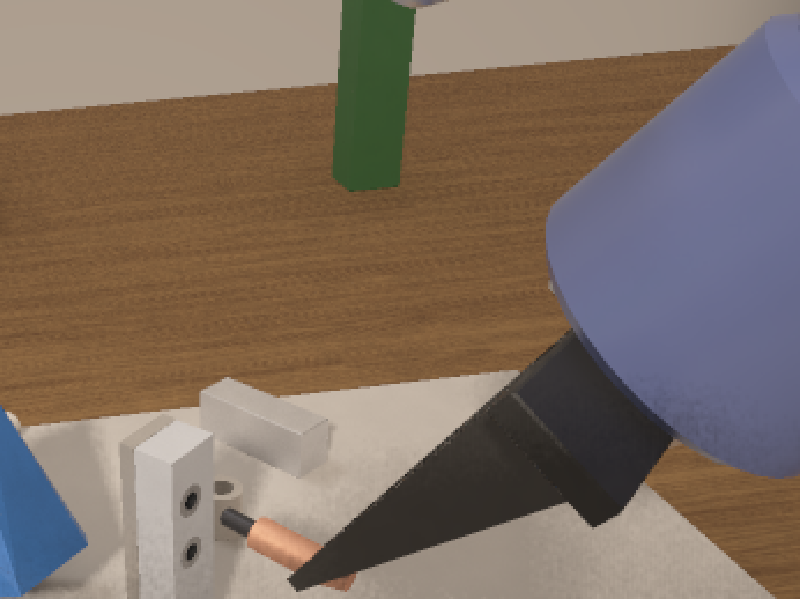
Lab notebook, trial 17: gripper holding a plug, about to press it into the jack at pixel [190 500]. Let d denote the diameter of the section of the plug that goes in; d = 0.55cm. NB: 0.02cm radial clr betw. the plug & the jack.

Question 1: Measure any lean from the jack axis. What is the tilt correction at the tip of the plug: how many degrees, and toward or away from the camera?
3.8° away from the camera
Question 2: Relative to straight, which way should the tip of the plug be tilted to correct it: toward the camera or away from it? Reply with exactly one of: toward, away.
away
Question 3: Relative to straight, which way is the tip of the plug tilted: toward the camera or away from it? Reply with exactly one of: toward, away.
toward
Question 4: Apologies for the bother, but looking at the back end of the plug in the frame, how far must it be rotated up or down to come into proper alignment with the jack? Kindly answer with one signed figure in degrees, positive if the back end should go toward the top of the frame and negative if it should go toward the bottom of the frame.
+4.0°
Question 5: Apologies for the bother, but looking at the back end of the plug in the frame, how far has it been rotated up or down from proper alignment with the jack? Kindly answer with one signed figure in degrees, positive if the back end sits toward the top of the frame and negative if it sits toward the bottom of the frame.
-4.0°
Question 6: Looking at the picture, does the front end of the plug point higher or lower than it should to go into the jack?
higher
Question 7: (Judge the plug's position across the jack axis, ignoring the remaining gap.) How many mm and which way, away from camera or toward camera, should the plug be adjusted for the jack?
9.5 mm away from the camera.
